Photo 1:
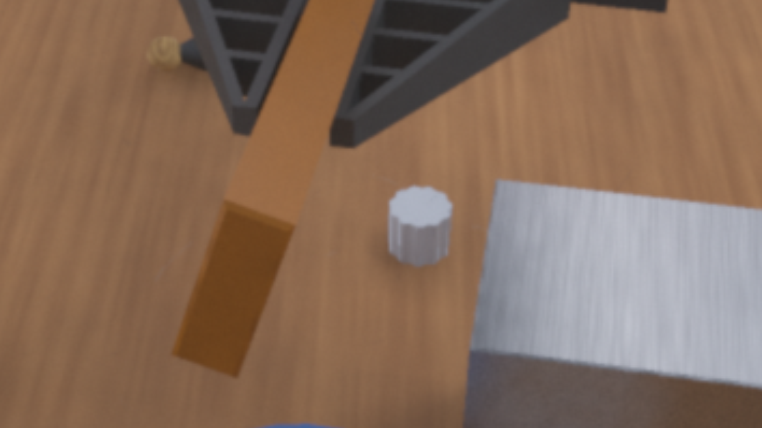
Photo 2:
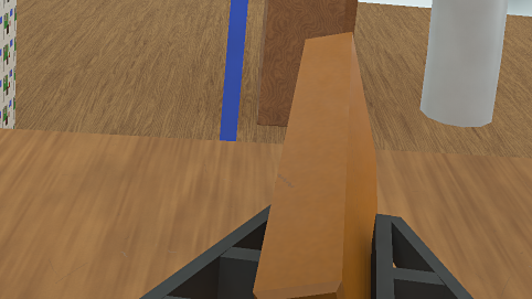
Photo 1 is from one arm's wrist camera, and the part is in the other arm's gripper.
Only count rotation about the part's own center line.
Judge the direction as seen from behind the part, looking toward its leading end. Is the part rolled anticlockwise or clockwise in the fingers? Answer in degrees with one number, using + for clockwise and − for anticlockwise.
-17
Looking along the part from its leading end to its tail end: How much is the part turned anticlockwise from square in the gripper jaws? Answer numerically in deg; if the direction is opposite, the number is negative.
-17
